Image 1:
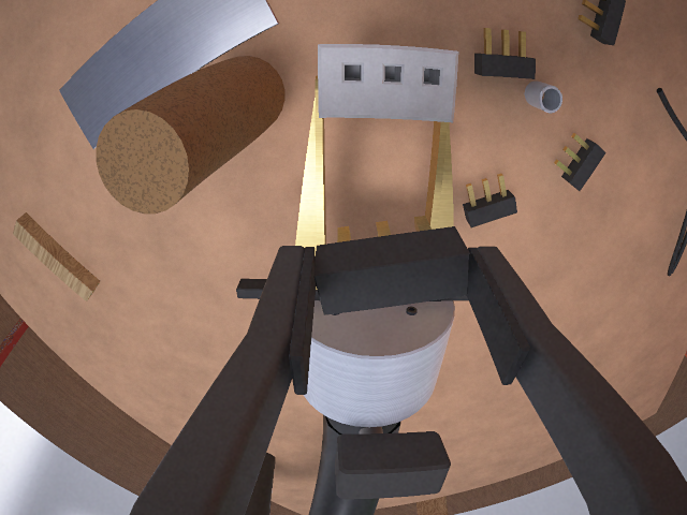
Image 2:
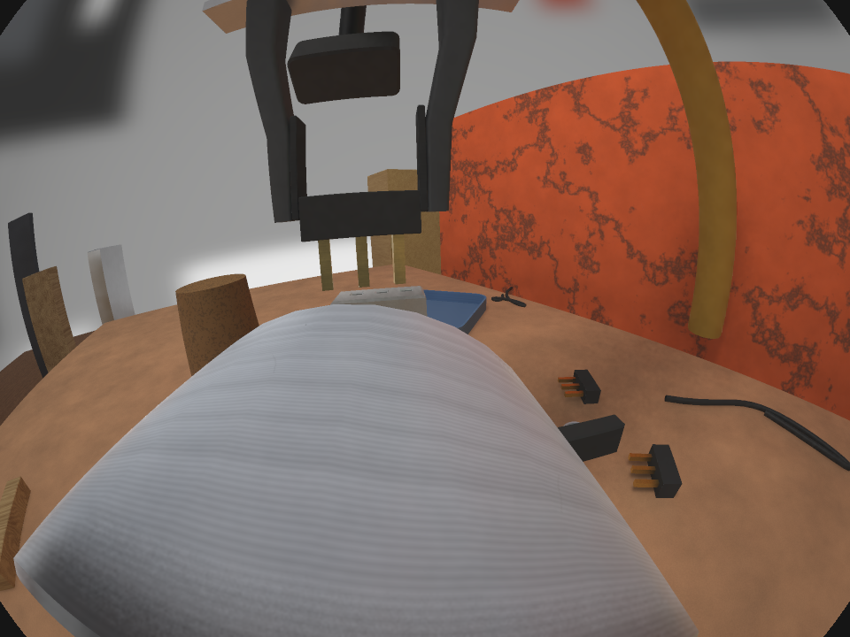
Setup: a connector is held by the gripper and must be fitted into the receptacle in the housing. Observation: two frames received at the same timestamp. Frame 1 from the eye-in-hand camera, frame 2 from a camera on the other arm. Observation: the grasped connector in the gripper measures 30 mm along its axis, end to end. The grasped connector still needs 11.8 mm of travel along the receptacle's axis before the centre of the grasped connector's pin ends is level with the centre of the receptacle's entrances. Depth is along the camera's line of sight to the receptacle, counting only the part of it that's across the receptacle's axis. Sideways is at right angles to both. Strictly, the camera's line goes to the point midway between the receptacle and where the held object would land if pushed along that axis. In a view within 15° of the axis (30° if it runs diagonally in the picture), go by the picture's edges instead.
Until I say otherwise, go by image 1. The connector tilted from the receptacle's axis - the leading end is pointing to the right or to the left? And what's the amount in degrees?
1° left
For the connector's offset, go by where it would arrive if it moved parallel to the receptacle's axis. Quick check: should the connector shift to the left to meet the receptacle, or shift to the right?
It should shift to the right.
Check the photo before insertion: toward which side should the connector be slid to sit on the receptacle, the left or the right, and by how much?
The right, 21.0 mm
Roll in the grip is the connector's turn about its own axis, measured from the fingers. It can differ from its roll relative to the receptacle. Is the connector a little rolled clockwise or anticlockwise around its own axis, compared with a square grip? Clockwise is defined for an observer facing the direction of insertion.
anticlockwise
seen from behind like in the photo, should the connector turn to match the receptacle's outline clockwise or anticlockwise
clockwise
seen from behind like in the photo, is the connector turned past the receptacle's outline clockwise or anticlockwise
anticlockwise
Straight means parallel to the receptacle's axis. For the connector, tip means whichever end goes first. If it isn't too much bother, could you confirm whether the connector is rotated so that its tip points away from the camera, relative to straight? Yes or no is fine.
No
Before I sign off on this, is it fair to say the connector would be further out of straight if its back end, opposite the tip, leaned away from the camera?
Yes
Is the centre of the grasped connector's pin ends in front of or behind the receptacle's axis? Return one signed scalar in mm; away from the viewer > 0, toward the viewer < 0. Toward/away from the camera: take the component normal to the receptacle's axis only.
+40.6
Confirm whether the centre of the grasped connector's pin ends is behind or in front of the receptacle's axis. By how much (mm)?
40.6 mm behind
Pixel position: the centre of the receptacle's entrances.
[393, 74]
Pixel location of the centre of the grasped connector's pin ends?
[382, 226]
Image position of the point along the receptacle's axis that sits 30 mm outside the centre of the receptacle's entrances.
[409, 80]
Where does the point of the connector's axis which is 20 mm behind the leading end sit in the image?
[389, 262]
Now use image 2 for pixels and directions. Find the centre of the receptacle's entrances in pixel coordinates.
[381, 291]
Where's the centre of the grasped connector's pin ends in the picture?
[364, 286]
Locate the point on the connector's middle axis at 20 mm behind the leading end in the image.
[360, 225]
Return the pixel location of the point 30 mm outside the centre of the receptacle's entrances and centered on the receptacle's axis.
[376, 228]
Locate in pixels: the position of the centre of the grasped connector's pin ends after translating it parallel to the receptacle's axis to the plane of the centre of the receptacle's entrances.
[367, 319]
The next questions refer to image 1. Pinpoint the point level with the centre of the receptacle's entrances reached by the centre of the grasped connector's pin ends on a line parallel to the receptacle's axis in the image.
[379, 210]
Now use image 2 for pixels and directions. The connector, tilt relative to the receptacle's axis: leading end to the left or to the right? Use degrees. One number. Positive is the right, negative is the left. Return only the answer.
-1
